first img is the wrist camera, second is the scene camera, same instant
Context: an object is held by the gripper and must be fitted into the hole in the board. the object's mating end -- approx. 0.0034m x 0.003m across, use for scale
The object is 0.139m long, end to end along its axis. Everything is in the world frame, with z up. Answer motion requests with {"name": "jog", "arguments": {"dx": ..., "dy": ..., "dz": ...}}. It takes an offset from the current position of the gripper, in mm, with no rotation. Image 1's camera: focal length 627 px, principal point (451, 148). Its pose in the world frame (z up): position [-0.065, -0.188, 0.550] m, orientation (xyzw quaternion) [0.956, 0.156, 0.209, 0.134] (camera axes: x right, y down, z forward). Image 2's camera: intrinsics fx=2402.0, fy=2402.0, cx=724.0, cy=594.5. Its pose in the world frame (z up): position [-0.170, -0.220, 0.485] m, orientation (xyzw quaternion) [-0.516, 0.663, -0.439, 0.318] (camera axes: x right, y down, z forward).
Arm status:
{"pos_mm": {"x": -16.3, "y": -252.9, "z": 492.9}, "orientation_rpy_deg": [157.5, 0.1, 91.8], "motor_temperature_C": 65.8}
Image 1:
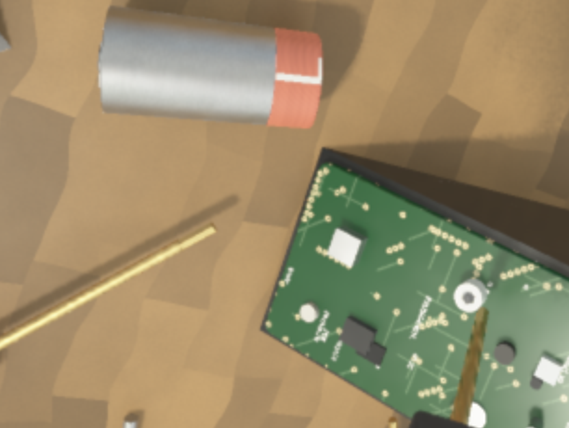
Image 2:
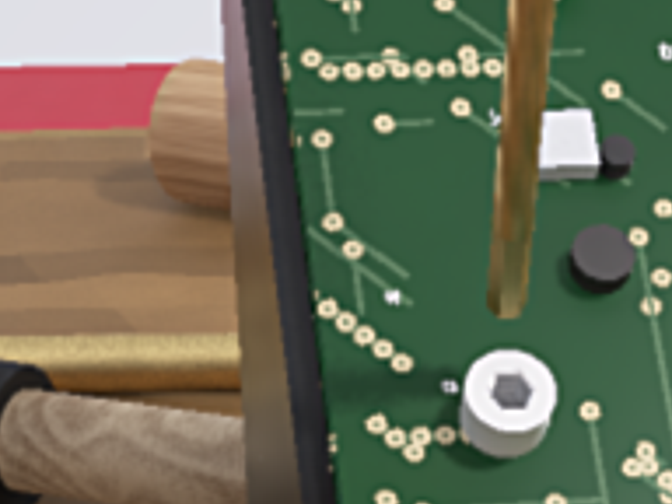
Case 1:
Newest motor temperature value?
65.8 C

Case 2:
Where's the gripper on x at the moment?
-16.3

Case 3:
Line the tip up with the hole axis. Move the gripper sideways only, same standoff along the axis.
{"name": "jog", "arguments": {"dx": -4.3, "dy": -0.2, "dz": -4.0}}

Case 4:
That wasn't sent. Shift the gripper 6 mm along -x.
{"name": "jog", "arguments": {"dx": -6.0, "dy": 0.0, "dz": 0.0}}
